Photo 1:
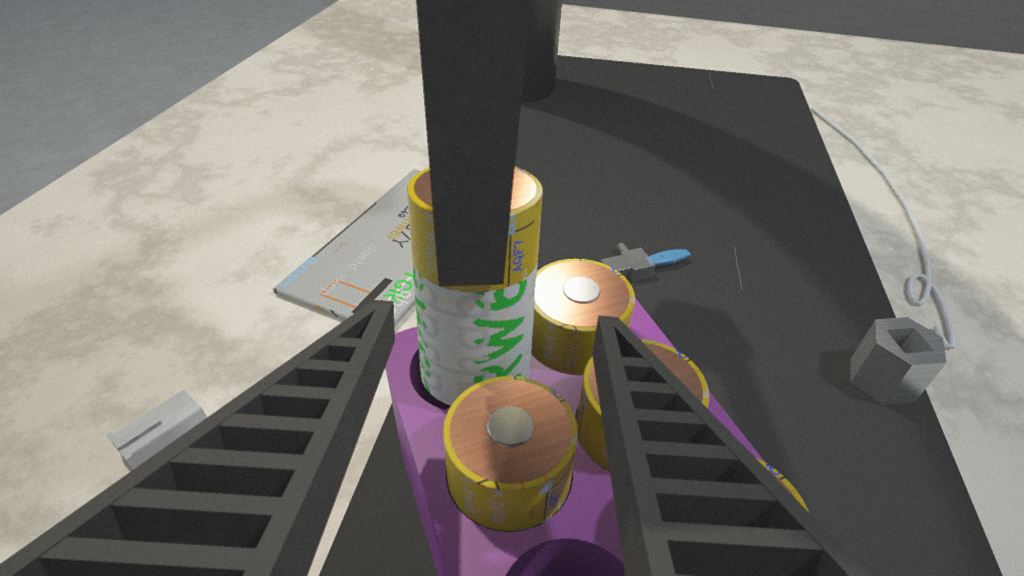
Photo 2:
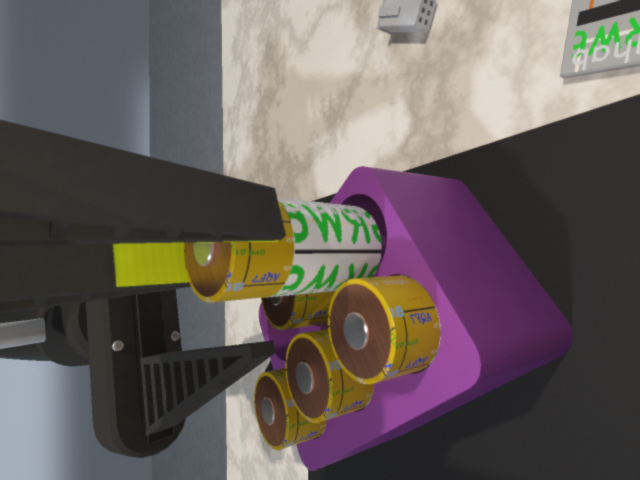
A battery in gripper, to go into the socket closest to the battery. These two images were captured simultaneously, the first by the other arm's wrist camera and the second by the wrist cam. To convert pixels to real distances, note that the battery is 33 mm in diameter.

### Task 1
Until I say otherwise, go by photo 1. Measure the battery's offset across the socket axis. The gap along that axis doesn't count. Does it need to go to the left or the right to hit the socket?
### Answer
left
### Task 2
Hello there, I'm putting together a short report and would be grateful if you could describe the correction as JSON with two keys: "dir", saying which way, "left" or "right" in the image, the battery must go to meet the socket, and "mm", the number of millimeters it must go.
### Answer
{"dir": "left", "mm": 3.3}
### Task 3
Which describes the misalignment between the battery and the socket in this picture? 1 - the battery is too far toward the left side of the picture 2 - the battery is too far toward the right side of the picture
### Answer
2
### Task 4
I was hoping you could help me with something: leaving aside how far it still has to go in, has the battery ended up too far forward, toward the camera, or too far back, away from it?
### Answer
forward
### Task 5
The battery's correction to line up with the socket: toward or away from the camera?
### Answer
Away
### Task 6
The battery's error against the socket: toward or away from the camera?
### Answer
Toward
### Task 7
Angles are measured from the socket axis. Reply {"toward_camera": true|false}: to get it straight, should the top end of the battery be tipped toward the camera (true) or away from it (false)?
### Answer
{"toward_camera": true}
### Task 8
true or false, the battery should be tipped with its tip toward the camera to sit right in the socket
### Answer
false
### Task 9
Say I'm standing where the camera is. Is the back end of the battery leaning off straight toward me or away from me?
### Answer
Away
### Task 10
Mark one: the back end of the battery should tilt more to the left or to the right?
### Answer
left
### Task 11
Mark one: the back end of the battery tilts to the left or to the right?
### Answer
right
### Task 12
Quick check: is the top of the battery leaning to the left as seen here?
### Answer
No.
